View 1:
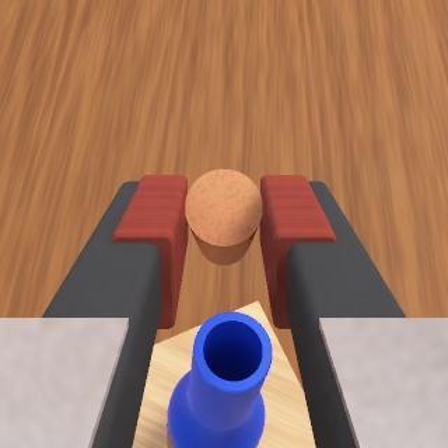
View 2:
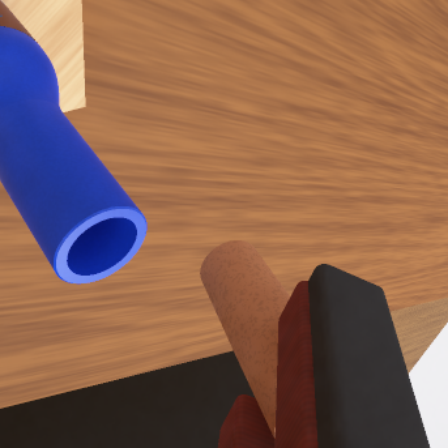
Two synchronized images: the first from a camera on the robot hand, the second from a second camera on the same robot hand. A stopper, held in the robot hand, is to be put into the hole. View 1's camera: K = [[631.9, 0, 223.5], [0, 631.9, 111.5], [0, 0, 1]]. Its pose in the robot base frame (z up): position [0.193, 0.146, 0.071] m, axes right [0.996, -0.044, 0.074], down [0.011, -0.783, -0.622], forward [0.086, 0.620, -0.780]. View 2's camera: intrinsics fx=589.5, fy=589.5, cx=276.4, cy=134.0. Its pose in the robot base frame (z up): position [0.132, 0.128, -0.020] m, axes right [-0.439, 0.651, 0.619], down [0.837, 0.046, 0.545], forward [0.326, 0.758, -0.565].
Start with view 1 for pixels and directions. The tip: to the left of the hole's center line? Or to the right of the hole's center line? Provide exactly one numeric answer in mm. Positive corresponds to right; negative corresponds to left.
-8.4

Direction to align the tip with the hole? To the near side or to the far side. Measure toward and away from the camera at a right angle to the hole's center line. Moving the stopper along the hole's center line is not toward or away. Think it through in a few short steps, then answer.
View 1: tip at (224, 239), hole at (233, 350)
View 2: tip at (229, 265), hole at (103, 246)
Let g be the gap along the axis, d the offset away from view 1's camera, and s the offset to the right in view 1
s ≈ -8.4 mm
In view 1 it looks 27.3 mm out along the axis: 0.32 g + 0.95 d + 0.07 s = 27.3
In view 2 it looks 20.6 mm out along the axis: 0.79 g + 0.51 d + 0.33 s = 20.6
Solving: g = 13.6 mm, d = 24.8 mm
Answer: Near side

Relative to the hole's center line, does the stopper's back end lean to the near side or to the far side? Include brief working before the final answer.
If it were straight, the stopper would be seen about 28° from end-on
It's seen about 9° from end-on
Its back end leans 28 - 9 = 19° to the near side, so its tip points to the far side
Answer: Near side
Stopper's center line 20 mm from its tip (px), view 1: (224, 226)
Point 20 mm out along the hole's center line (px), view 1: (240, 323)
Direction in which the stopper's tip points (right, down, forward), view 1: [0.00, 0.35, 0.94]
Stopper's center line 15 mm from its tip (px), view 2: (254, 308)
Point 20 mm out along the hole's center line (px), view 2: (148, 312)
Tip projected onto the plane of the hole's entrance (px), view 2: (198, 229)
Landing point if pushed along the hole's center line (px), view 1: (220, 260)

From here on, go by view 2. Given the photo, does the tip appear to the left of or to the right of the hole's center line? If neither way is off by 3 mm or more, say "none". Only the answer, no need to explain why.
Right

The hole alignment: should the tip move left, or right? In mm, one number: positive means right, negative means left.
-19.2

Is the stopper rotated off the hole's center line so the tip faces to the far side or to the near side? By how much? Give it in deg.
17° to the far side

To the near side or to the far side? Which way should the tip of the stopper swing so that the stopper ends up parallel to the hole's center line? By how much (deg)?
17° to the near side
